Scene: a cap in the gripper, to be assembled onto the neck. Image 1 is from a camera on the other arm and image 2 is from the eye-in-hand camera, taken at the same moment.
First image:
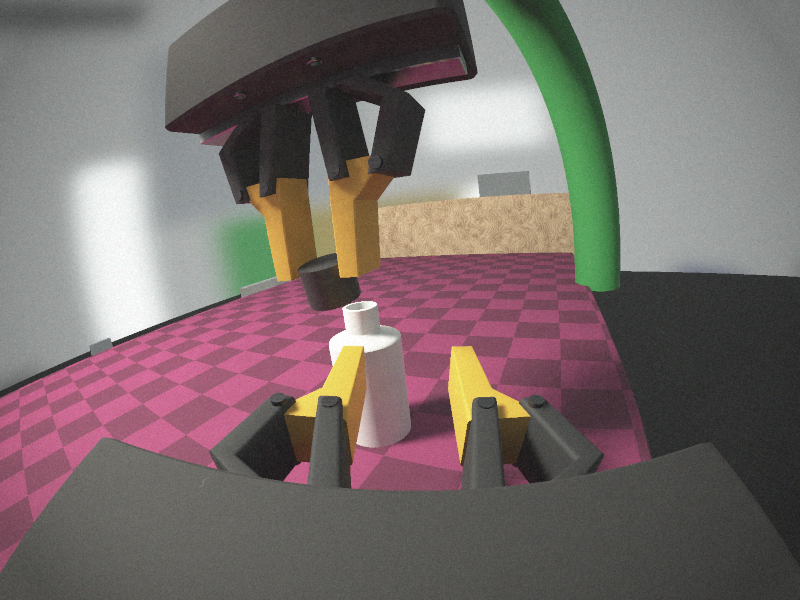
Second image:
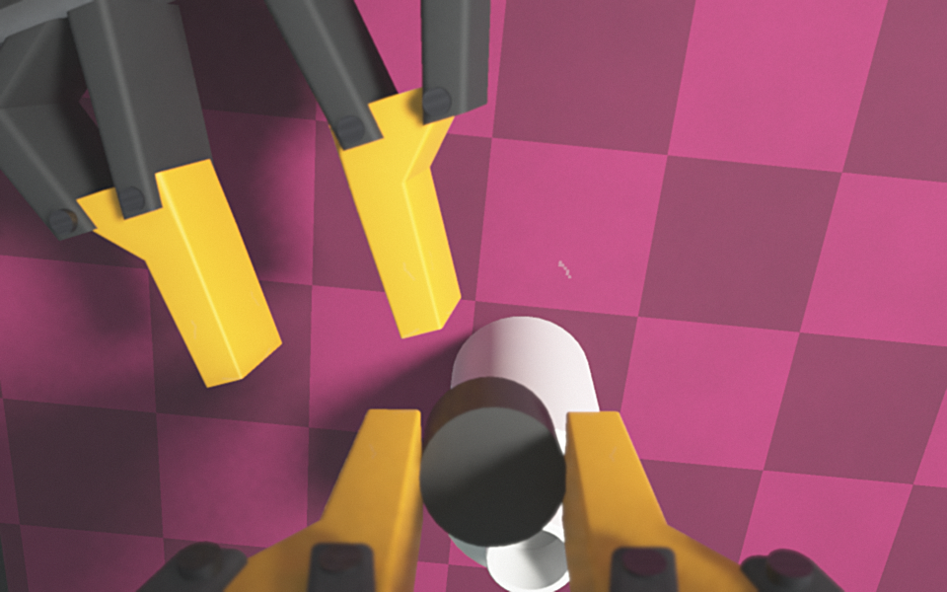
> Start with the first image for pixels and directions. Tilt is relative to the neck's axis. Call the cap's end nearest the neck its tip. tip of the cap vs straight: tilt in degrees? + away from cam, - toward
+8°

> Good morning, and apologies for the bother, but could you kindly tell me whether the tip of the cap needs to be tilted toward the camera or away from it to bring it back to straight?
Toward

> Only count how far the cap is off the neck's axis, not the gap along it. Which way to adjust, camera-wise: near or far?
Far.

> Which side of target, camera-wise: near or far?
Near.

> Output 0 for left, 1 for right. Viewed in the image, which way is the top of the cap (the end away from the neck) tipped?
0

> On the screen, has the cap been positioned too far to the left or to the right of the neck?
It has been positioned too far to the left.

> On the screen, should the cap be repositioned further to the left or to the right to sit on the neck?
It should be repositioned further to the right.
